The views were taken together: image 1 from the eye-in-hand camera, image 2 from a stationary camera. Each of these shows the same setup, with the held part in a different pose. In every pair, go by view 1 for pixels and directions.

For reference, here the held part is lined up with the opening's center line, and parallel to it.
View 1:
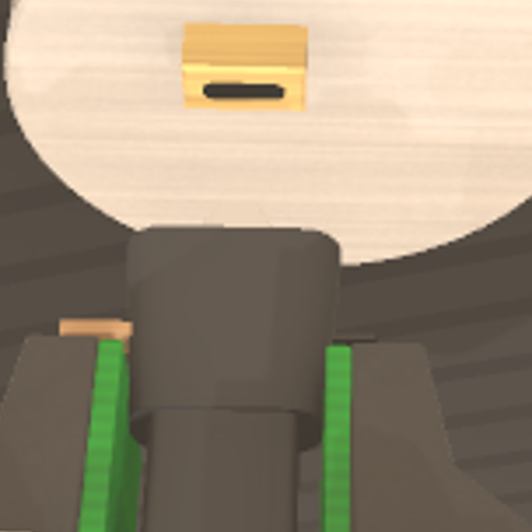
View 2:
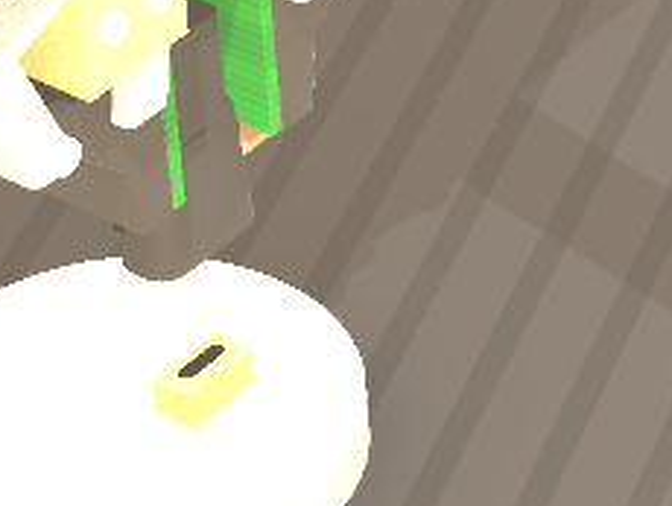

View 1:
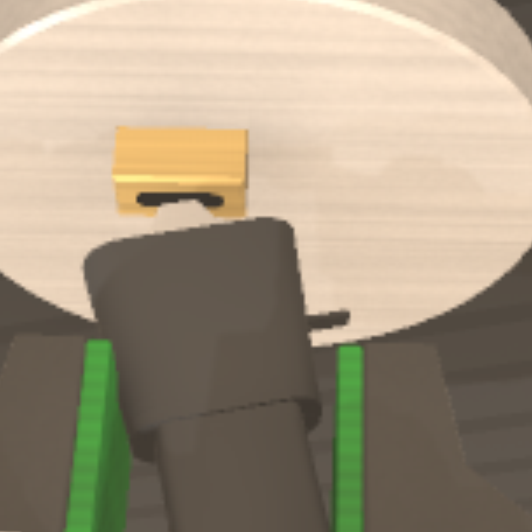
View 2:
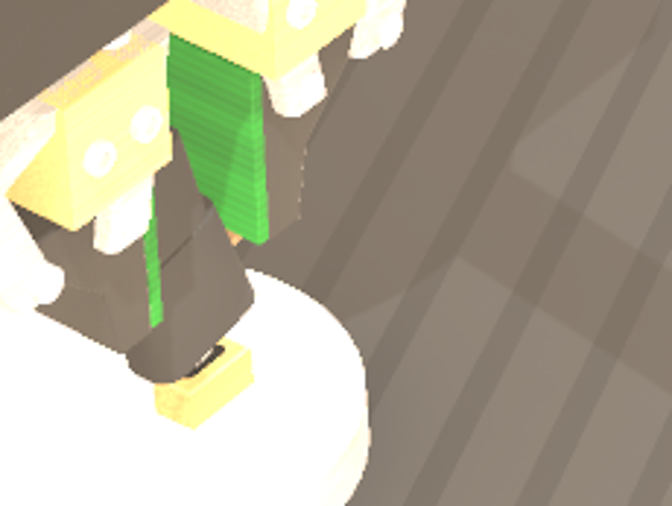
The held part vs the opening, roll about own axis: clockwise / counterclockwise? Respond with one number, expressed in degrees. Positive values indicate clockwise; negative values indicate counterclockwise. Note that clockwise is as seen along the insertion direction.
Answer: 2
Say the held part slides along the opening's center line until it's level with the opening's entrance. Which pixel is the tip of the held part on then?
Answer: [178, 200]

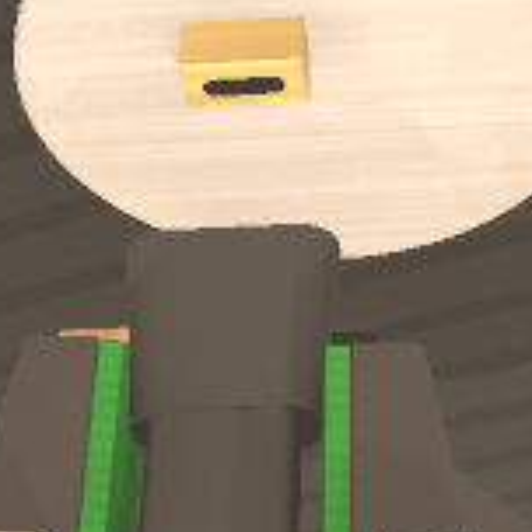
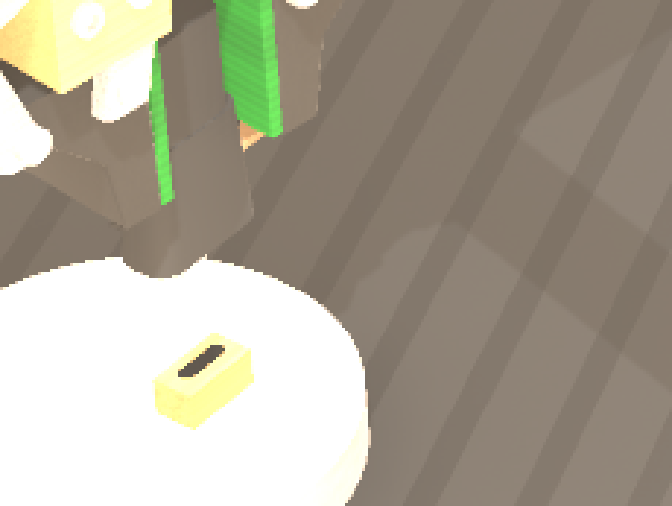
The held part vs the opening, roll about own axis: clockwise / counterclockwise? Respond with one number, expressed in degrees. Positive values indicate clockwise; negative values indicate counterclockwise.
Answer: 0
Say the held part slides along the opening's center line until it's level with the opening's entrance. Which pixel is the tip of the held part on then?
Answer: [244, 86]

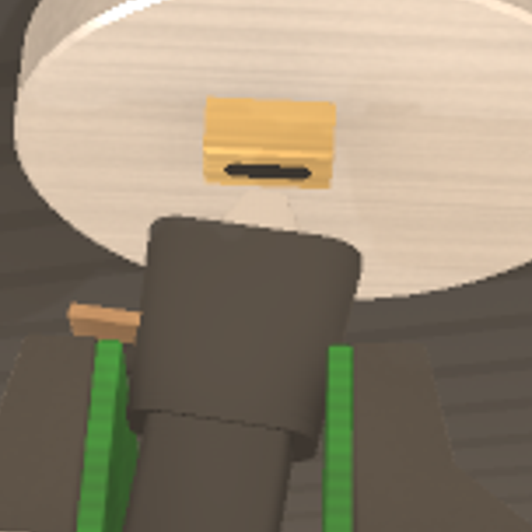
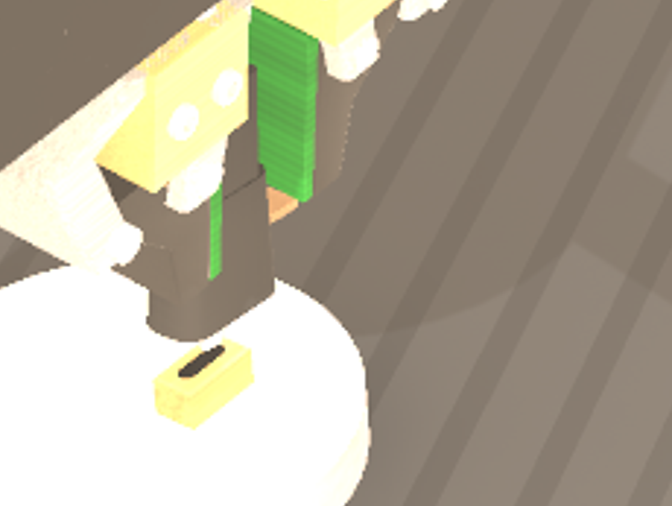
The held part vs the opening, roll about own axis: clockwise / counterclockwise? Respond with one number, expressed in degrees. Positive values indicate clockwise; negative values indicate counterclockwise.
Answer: -2
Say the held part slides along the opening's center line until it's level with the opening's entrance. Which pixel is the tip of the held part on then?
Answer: [268, 159]
